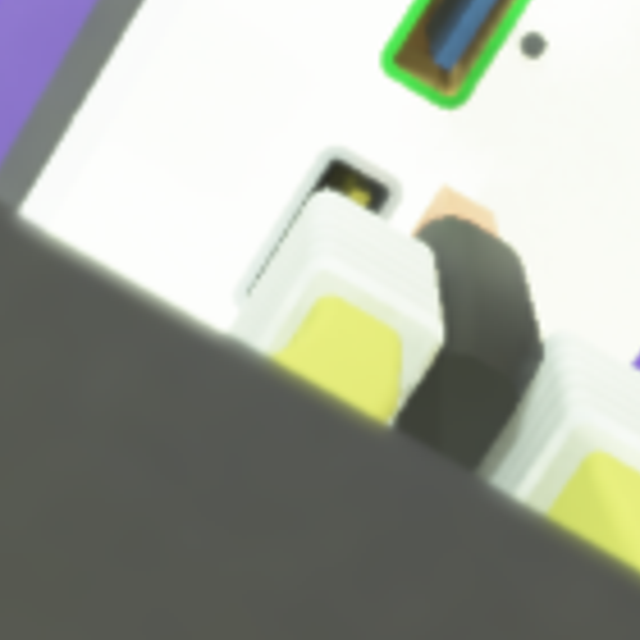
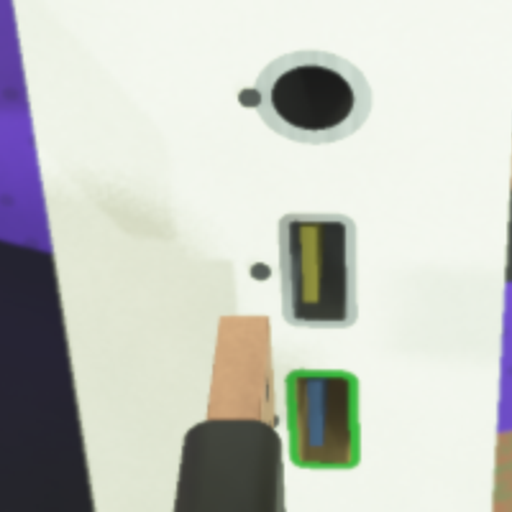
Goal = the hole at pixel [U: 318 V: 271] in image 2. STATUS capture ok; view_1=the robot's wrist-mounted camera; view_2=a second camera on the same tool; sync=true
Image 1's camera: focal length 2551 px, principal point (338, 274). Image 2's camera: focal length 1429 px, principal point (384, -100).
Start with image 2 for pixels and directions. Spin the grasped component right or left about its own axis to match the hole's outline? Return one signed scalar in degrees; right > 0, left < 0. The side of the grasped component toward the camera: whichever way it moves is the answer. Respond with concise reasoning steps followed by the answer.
Across its tip, its midline runs from (223, 360) to (273, 360)
Matched to the hole, that would run from (223, 360) to (273, 360)
So it's rolled about 0°
Answer: 0
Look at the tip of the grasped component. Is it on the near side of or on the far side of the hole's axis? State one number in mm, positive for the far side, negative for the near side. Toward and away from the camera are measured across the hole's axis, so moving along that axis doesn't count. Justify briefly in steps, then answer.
Image 2: tip at (248, 360), hole at (318, 271)
Image 1: tip at (423, 267), hole at (317, 244)
Let g be the gap along the axis, d the offset away from image 2's camera, and s the offset to the right in image 2
s ≈ -5.4 mm
In image 2 it looks 8.3 mm out along the axis: 0.71 g + 0.7 d + 0.02 s = 8.3
In image 1 it looks 2.2 mm out along the axis: 0.29 g - 0.7 d - 0.65 s = 2.2
Solving: g = 7.1 mm, d = 4.8 mm
Answer: +4.8
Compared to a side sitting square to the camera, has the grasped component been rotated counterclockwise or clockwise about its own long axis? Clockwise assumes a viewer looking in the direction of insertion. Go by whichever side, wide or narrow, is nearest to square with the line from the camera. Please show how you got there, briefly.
Across its tip, its midline runs from (223, 360) to (273, 360)
Square to the camera, that would run from (223, 358) to (273, 362)
So it's rolled about 7° counterclockwise
Answer: counterclockwise
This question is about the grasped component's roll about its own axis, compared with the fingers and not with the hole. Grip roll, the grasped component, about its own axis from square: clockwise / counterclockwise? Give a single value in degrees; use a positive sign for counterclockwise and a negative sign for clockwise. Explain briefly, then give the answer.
Across its tip, its midline runs from (223, 360) to (273, 360)
Square in the fingers, that would run from (223, 360) to (273, 360)
So it's rolled about 0°
Answer: 0
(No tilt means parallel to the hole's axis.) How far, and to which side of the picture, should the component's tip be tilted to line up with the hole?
2° to the right
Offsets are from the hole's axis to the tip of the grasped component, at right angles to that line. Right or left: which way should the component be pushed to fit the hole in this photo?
It should be pushed to the right.
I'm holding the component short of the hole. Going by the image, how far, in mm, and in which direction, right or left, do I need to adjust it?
5.4 mm, right
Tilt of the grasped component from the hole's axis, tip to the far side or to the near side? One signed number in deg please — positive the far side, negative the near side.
0
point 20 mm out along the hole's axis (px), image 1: (325, 334)
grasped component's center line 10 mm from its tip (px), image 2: (238, 453)
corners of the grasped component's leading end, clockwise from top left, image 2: (219, 313), (270, 313), (275, 406), (226, 406)
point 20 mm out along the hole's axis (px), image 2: (299, 451)
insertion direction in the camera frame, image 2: [0.04, -0.51, 0.86]
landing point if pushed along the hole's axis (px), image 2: (256, 302)
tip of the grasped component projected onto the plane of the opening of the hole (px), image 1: (417, 237)
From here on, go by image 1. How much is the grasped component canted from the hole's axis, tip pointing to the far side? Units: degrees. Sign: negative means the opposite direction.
+1
